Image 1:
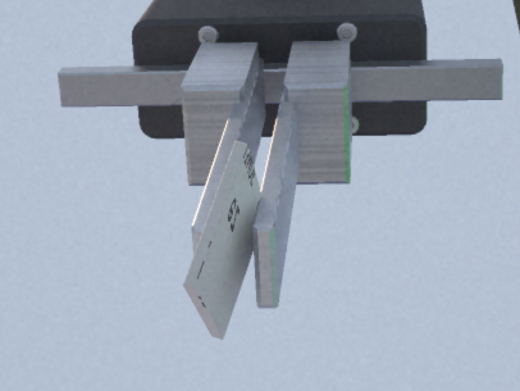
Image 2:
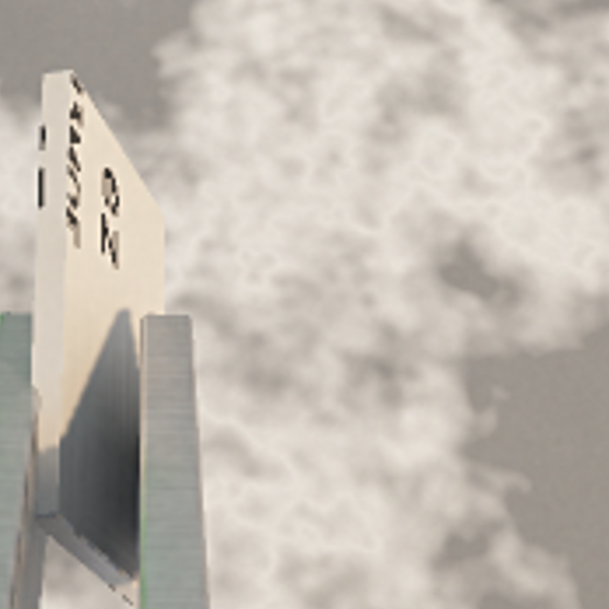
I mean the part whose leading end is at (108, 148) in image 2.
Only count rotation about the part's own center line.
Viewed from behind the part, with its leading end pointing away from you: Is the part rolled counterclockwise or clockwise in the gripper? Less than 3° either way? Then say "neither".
counterclockwise
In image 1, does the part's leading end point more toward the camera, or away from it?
toward
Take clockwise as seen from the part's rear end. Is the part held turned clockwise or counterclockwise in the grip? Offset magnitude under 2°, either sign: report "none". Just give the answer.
counterclockwise
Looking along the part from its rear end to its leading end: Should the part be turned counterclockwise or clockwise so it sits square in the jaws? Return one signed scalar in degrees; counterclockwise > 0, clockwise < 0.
-16.8
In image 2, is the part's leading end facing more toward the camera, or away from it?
away
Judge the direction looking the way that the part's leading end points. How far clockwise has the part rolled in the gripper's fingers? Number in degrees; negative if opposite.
-16.8
